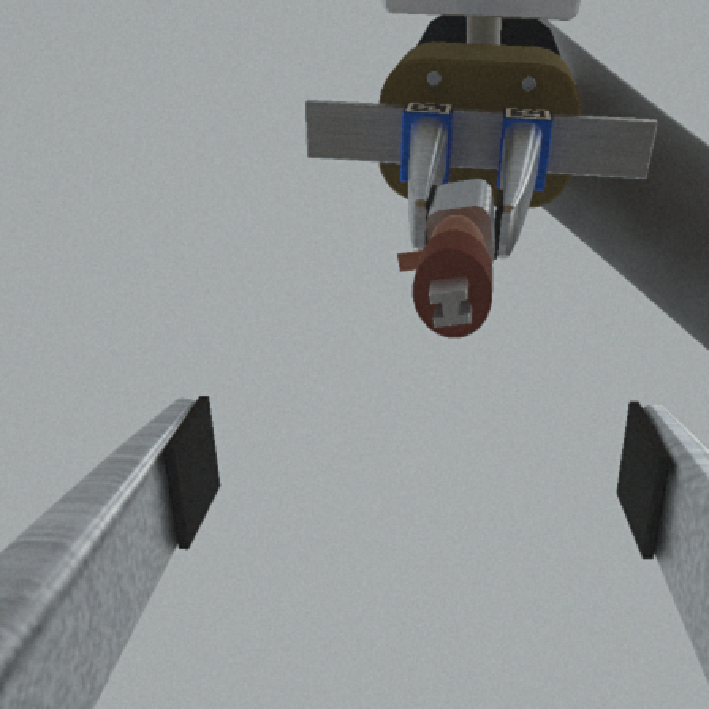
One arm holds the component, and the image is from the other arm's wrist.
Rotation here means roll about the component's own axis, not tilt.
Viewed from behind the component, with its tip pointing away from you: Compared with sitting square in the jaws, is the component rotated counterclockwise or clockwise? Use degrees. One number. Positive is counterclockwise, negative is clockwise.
-12

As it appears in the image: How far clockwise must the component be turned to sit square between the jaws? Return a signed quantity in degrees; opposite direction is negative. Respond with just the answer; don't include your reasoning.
12

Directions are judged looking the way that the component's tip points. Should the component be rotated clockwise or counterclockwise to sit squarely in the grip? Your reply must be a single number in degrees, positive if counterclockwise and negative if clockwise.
12

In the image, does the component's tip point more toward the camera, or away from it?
Toward
